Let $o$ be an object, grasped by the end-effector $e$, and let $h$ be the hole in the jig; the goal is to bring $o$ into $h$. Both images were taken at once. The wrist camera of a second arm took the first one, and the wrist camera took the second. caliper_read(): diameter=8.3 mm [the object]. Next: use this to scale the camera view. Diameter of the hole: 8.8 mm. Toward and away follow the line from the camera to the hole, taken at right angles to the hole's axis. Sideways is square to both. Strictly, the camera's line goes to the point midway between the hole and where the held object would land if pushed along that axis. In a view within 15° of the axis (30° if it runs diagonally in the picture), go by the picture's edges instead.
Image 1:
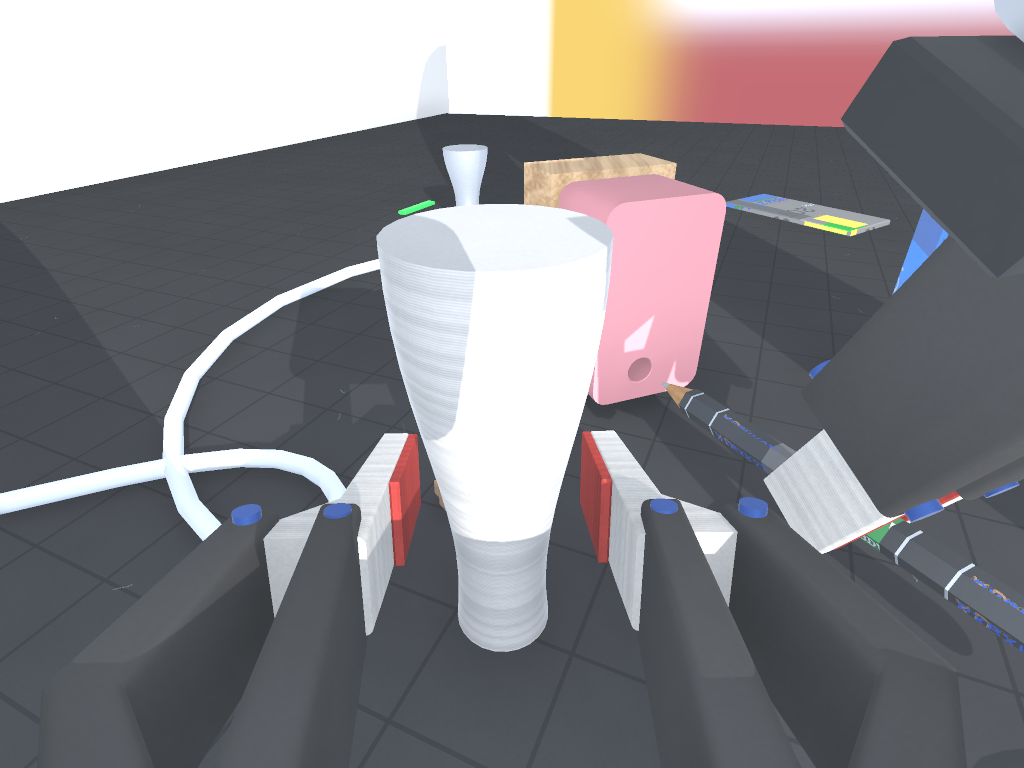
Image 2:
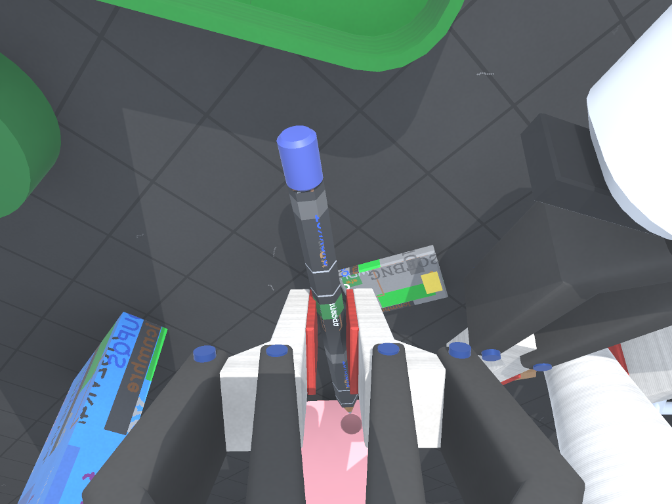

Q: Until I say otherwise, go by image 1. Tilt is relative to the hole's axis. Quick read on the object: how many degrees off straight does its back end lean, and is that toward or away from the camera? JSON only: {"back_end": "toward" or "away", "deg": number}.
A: {"back_end": "away", "deg": 3}

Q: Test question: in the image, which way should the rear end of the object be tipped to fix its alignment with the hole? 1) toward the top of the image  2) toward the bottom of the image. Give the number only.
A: 2

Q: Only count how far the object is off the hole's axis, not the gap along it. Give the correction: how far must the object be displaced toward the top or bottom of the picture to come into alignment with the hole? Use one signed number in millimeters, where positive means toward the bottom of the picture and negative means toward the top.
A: +1.4 mm

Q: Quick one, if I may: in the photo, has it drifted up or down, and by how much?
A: Up, 1.4 mm

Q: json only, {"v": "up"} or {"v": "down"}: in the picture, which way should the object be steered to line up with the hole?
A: {"v": "down"}
